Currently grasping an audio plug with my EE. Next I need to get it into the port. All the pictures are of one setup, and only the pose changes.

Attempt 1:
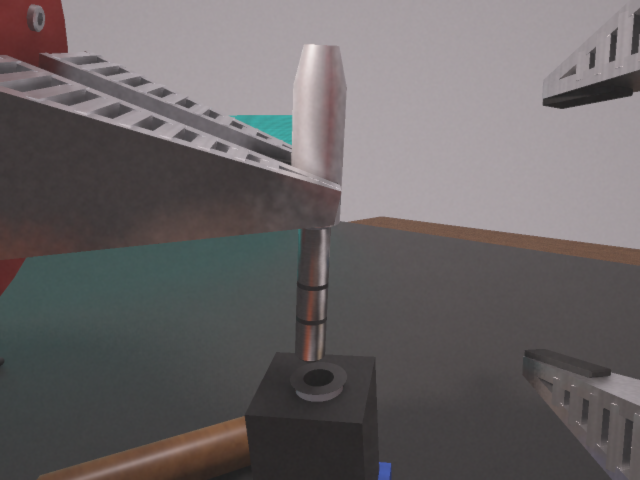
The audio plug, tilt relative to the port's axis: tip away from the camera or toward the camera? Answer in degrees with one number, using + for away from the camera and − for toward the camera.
-1
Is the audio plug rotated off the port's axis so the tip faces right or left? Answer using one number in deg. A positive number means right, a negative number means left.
-6
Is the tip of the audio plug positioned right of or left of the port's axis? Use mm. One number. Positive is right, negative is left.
-1.5

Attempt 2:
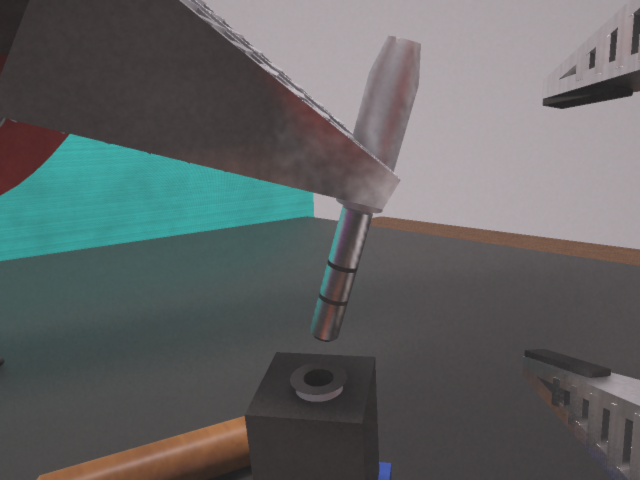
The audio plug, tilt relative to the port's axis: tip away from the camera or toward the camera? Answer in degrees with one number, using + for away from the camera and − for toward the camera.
-2
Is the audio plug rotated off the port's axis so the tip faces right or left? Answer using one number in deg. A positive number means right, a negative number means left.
-18
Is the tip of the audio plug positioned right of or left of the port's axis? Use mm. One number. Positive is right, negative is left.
1.6

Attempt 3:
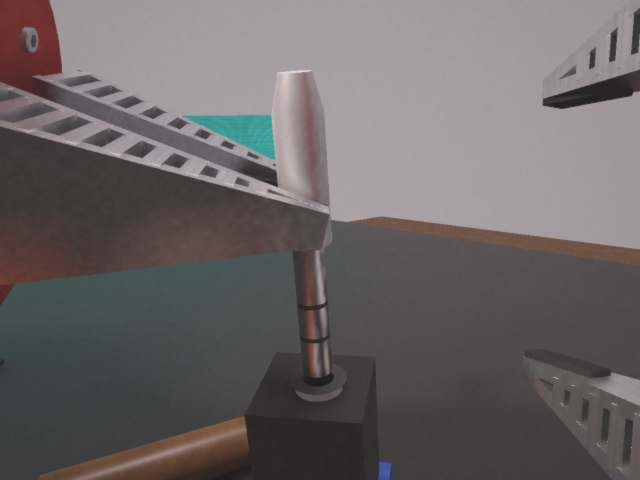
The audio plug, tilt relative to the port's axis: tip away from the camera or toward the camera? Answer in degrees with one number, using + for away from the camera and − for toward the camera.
0
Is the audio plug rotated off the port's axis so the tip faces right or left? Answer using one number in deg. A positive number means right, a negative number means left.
0
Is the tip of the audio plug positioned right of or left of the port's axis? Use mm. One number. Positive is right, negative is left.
-0.1
